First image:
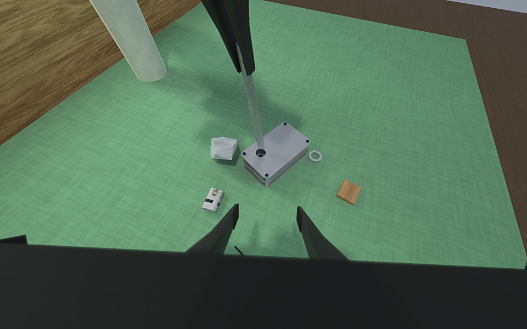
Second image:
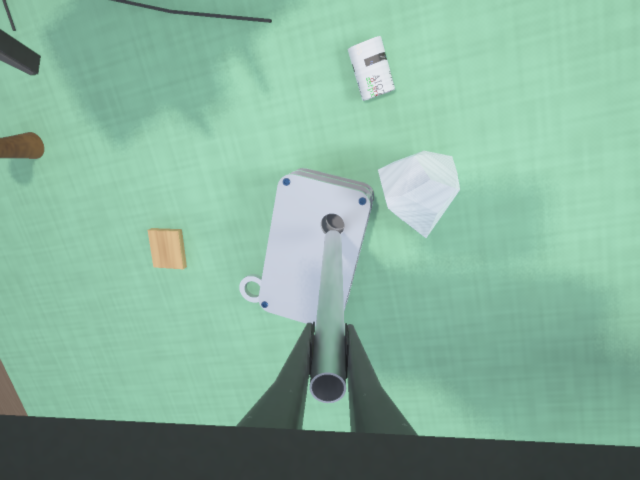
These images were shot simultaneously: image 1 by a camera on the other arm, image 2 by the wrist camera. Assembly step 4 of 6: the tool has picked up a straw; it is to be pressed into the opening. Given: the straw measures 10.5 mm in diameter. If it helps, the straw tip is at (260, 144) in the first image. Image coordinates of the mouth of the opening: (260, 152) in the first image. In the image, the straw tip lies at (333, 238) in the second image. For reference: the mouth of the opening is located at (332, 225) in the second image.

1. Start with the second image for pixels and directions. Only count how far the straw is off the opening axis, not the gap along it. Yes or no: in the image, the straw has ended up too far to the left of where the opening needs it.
No
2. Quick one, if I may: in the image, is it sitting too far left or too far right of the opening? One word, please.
right
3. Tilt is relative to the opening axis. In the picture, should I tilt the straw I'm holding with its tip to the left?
No
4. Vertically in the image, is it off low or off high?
Low
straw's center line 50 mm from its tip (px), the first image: (255, 117)
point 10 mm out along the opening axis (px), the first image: (260, 148)
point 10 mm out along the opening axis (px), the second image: (329, 229)
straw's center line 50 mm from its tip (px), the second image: (331, 270)
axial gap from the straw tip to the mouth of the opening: 14.1 mm
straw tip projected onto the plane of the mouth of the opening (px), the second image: (337, 231)
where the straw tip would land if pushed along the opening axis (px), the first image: (260, 149)
